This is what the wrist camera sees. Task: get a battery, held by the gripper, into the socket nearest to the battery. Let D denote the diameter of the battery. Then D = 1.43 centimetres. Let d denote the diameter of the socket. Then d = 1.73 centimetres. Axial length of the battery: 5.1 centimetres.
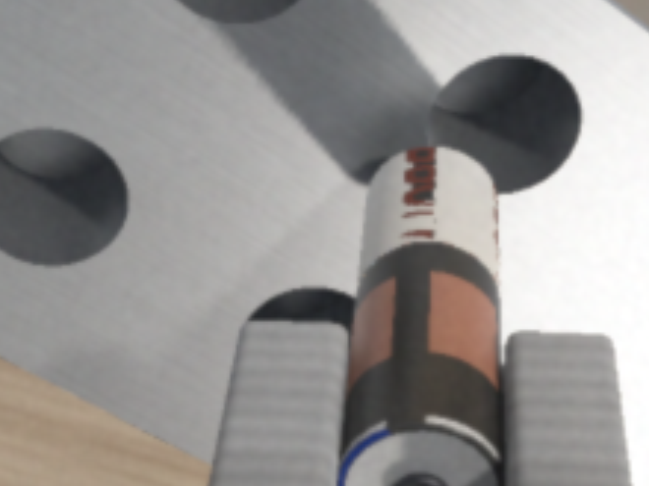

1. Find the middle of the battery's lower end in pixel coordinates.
(431, 204)

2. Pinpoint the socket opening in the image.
(504, 126)

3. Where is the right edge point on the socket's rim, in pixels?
(580, 102)

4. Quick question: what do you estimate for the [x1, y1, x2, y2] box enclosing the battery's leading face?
[366, 145, 497, 260]

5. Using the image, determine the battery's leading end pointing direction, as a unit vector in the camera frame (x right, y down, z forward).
[0.04, -0.58, 0.82]

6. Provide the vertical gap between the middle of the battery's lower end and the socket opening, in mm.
6 mm

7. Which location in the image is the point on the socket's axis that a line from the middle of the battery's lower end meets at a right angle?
(514, 153)

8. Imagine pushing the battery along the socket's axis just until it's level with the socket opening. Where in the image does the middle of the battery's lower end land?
(424, 176)

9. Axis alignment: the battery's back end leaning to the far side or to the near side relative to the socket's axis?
Near side

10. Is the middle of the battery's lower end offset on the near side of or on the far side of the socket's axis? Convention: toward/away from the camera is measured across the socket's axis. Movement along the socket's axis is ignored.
Far side

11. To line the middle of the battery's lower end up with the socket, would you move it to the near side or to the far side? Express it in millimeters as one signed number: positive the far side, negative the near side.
-3

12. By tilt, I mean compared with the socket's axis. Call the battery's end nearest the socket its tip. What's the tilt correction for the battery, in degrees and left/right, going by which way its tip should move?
8° left
